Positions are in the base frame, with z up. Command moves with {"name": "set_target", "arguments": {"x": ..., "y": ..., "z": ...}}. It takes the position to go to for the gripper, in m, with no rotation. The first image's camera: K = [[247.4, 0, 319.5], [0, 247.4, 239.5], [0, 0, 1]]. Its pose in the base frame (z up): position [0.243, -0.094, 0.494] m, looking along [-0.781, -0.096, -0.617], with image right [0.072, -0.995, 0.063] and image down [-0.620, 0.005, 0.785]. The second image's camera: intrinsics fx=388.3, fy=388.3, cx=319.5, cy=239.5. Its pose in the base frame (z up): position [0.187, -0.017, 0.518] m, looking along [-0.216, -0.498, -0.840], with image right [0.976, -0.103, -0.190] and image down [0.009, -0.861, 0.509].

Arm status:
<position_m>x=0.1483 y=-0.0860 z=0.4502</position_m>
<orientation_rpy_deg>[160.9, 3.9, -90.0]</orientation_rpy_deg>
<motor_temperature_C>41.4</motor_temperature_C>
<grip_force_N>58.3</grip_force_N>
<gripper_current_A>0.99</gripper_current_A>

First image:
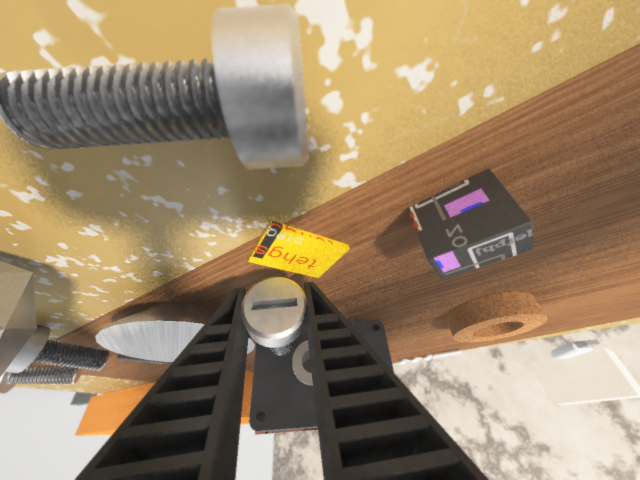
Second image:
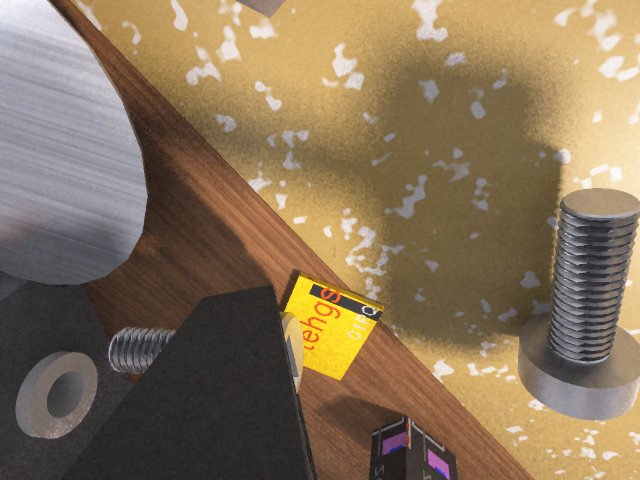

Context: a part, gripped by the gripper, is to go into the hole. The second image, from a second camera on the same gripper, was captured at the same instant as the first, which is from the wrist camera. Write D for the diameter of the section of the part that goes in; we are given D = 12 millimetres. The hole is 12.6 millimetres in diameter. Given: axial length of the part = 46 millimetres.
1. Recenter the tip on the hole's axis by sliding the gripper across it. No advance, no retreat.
{"name": "set_target", "arguments": {"x": 0.1483, "y": -0.1025, "z": 0.4539}}

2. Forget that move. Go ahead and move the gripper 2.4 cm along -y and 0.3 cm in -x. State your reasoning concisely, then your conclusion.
Now at x=0.1483 y=-0.0860 z=0.4502
Move by x=-0.0030 y=-0.0240 z=0.0000
x: 0.1483 - 0.0030 = 0.1453
y: -0.0860 - 0.0240 = -0.1100
z: 0.4502 + 0.0000 = 0.4502
=> {"name": "set_target", "arguments": {"x": 0.1453, "y": -0.1100, "z": 0.4502}}
